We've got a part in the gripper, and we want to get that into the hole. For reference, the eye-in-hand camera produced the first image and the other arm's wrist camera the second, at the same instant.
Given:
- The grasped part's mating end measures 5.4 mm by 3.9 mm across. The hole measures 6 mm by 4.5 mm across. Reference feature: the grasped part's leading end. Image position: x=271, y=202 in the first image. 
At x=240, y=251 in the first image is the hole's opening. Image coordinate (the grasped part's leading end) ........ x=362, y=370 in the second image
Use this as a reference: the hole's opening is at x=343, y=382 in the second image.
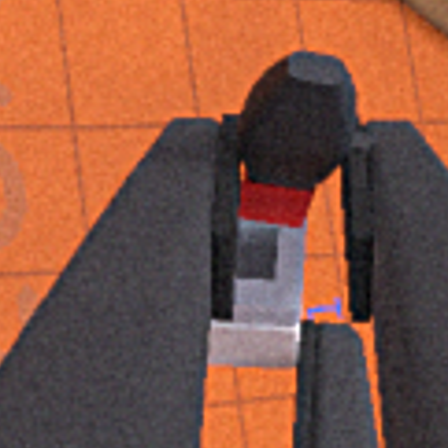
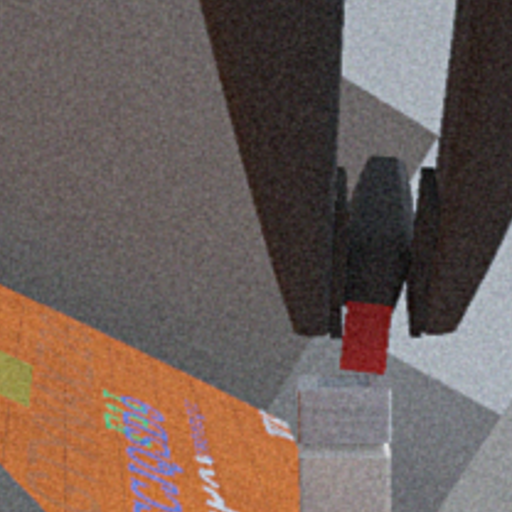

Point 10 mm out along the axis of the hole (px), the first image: x=238, y=213
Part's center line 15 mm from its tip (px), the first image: x=296, y=128
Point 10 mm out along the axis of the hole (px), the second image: x=343, y=295
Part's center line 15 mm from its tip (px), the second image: x=377, y=244
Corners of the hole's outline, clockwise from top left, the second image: x=318, y=378, x=369, y=378, x=370, y=386, x=317, y=386
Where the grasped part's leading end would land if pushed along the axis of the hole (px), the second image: x=362, y=375
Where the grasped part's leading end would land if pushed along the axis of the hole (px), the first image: x=271, y=204
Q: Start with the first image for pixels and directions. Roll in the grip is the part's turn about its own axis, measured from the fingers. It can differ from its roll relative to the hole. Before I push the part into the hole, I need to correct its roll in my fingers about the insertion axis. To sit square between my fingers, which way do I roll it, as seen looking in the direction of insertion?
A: Counterclockwise
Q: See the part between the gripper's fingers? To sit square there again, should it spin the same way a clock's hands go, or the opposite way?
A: It should spin the opposite way to a clock's hands, by 7°.
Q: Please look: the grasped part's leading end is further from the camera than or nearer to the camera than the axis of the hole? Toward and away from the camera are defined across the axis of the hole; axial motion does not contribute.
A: Further
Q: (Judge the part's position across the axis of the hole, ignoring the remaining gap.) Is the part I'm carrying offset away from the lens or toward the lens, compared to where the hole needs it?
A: It's offset away from the lens.
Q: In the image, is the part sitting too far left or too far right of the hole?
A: Right
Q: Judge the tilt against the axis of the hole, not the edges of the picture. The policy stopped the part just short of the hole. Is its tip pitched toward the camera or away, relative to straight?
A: Its tip is pitched toward the camera.
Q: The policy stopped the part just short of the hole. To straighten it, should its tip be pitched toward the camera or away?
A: Its tip should be pitched away from the camera.
